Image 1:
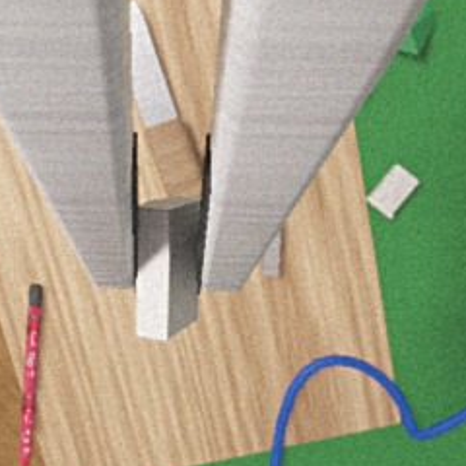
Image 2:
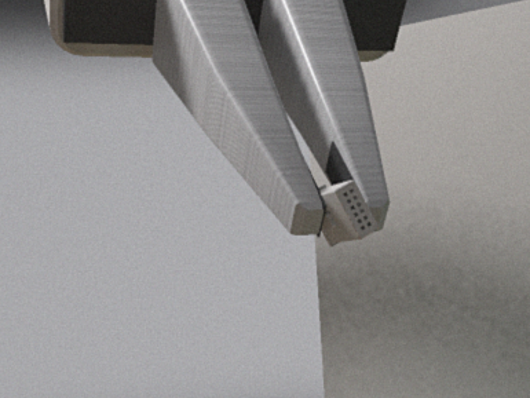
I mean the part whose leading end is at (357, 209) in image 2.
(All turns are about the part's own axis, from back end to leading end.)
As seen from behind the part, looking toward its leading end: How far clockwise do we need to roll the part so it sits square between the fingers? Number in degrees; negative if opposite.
-26
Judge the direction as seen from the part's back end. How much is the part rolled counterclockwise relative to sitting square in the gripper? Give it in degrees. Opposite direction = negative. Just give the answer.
-26
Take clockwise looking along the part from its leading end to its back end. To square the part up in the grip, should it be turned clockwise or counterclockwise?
Clockwise
